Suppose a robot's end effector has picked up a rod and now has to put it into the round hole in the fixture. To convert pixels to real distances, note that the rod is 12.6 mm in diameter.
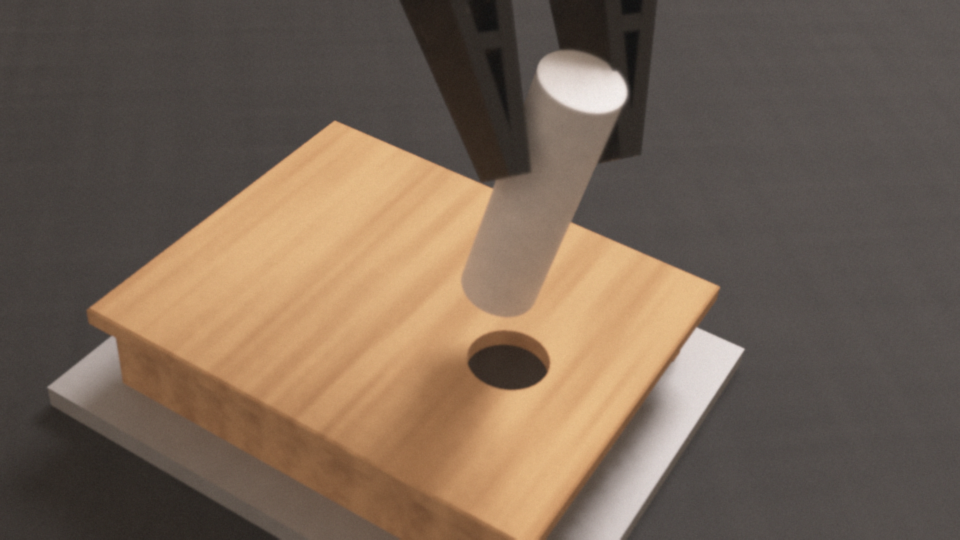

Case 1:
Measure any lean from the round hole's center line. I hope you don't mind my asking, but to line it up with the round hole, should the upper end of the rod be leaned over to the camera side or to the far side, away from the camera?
Far side
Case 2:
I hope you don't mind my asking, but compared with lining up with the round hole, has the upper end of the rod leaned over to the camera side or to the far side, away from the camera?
Camera side
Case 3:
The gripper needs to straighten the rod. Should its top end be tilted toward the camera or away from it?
away
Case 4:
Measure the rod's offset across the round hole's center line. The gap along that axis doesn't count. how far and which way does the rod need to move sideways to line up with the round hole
2.9 mm right
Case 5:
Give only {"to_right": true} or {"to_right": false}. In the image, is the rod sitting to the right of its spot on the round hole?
{"to_right": false}
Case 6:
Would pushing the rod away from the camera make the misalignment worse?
Yes
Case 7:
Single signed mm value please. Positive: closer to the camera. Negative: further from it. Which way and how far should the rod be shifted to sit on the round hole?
5.3
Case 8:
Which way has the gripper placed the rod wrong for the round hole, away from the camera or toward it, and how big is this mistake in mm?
Away from the camera, 5.3 mm.
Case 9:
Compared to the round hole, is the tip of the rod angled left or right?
Left.
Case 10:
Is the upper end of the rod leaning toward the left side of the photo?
No
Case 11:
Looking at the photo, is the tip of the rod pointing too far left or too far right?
It's pointing too far left.
